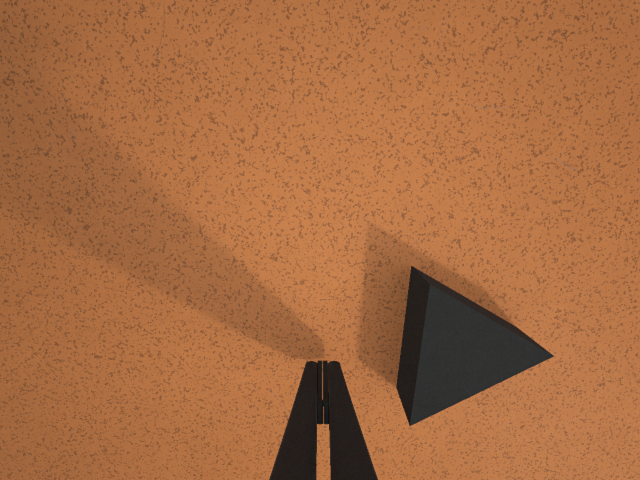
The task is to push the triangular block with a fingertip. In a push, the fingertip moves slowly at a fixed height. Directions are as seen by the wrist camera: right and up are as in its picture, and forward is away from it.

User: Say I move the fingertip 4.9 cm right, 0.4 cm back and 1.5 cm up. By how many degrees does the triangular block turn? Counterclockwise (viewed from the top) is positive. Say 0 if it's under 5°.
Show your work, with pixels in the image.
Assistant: The push goes from [322, 368] to [425, 340].
In the image, it goes mostly right.
The center of mass is at [451, 342]. Projected to the push's height, it's at [446, 336].
The push's line passes through the center of mass.
Pushing right, through the center of mass, slides it with almost no turn.
Answer: 0

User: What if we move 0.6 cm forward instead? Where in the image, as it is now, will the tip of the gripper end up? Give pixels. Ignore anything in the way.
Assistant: [322, 363]

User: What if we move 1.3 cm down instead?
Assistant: [322, 394]

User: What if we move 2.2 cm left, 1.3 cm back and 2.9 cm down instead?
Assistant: [274, 447]
